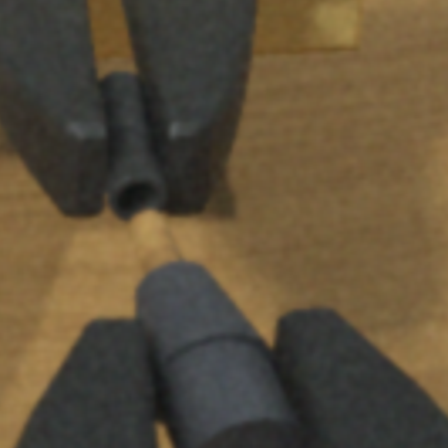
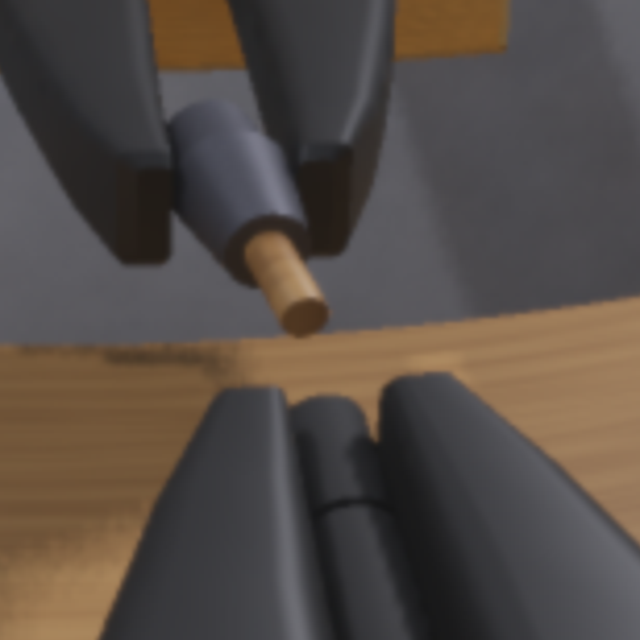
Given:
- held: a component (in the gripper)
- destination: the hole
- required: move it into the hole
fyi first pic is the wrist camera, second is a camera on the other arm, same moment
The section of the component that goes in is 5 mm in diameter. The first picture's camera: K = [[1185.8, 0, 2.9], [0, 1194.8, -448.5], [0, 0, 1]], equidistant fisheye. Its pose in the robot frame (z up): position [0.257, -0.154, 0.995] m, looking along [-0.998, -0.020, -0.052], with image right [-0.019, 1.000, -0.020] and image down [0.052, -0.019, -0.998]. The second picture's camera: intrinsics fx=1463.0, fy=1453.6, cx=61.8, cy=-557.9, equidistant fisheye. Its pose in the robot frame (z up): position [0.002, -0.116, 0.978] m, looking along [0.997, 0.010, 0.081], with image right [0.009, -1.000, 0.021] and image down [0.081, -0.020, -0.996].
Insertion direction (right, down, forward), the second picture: [-0.01, -0.02, -1.00]
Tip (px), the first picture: (146, 226)
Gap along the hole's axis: 13.2 mm
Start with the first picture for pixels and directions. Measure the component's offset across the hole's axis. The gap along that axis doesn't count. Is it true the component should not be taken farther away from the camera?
No
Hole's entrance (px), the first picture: (138, 200)
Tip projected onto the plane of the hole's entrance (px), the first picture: (138, 176)
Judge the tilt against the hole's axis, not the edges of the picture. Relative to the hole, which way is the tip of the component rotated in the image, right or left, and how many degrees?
Left, 7.0 degrees
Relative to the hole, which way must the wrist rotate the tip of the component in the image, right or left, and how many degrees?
Right, 7.0 degrees
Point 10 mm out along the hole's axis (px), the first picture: (144, 238)
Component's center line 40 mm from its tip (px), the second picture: (215, 158)
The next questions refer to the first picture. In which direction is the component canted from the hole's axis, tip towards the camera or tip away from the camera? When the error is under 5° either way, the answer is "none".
none
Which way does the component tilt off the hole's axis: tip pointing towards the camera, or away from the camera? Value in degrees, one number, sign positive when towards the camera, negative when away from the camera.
3.5
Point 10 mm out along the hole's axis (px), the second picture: (305, 366)
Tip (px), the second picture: (305, 317)
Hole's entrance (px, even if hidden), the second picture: (320, 425)
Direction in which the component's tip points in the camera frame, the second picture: [0.12, -0.06, -0.99]
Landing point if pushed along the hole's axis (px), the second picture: (325, 393)
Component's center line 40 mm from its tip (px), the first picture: (234, 434)
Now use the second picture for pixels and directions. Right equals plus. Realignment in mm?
-1.2 mm
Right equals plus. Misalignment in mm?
1.2 mm
